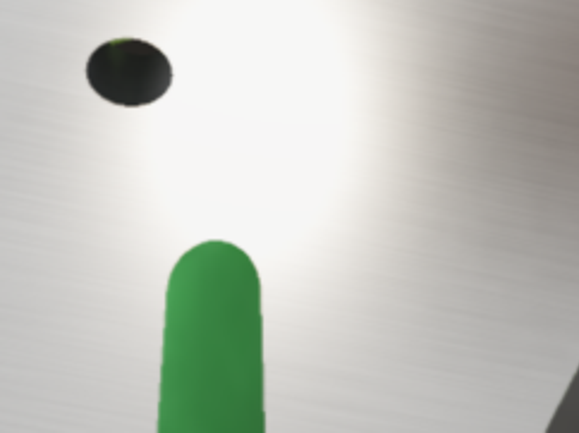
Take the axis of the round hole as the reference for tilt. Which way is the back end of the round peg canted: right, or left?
It's canted right.
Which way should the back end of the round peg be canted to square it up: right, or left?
It should be canted left.
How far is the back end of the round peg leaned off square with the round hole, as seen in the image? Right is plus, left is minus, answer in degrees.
3°
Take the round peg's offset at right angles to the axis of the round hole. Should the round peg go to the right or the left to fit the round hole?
It should go to the left.
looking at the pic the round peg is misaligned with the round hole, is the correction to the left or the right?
to the left
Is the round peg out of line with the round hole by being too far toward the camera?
No
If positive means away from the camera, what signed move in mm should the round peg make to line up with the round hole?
-2.5 mm
